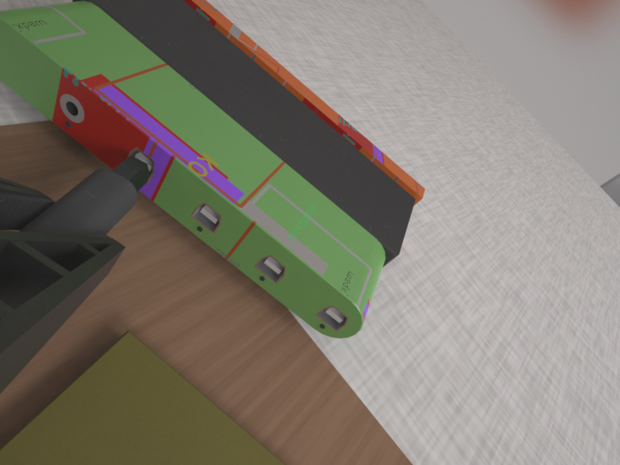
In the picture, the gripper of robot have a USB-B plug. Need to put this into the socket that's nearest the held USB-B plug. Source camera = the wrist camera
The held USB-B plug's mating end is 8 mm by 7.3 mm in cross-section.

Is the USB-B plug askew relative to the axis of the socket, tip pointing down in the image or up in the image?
up

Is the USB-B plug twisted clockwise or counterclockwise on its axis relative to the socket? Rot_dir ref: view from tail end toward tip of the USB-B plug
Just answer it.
counterclockwise

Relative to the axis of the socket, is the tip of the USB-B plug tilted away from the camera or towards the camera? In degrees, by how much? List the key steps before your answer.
If it were straight, the USB-B plug would be seen about 49° from end-on
It's seen about 46° from end-on
Its tail end leans 49 - 46 = 3° towards the camera, so its tip points away from the camera
Answer: 3° away

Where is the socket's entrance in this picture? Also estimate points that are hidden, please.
(141,163)

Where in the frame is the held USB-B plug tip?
(137,167)

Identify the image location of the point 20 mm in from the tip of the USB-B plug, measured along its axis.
(99,202)

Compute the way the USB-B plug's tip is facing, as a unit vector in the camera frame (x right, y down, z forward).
[0.22, -0.61, 0.76]

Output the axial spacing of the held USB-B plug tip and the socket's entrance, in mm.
2.8

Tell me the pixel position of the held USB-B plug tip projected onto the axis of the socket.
(135,167)

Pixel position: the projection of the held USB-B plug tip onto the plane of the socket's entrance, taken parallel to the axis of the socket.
(143,164)
